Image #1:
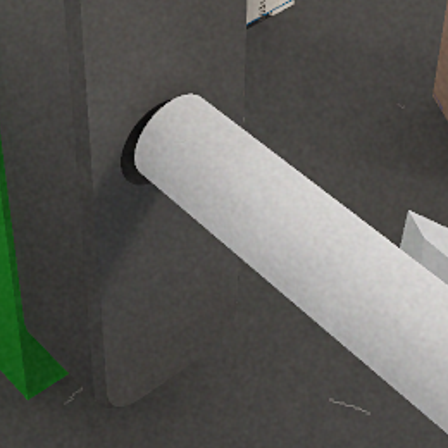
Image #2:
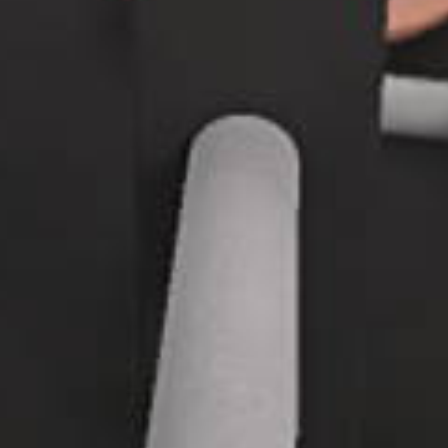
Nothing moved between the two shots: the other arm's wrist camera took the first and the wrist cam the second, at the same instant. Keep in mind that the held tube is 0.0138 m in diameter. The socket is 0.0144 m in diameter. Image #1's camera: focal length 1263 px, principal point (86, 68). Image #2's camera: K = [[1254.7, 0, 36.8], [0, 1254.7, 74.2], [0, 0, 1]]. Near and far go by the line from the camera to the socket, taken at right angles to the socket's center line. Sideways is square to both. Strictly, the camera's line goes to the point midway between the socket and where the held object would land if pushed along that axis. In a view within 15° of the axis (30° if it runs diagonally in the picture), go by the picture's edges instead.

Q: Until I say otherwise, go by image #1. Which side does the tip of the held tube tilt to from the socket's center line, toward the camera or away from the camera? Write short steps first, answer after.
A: If it were straight, the held tube would be seen about 55° from end-on
It's seen about 58° from end-on
Its rear end leans 58 - 55 = 3° away from the camera, so its tip points toward the camera
So: toward
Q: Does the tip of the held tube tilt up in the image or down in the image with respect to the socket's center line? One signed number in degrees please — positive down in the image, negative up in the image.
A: -1
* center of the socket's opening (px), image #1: (159, 142)
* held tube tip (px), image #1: (171, 135)
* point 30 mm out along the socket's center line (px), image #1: (310, 260)
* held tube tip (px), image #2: (243, 161)
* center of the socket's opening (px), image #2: (235, 167)
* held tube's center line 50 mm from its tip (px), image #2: (221, 444)
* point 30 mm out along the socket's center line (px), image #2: (217, 301)
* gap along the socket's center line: 1.4 mm
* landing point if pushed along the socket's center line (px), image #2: (244, 156)
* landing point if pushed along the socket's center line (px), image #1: (165, 130)
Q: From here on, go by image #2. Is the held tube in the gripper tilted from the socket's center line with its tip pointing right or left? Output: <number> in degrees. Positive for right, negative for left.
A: -1
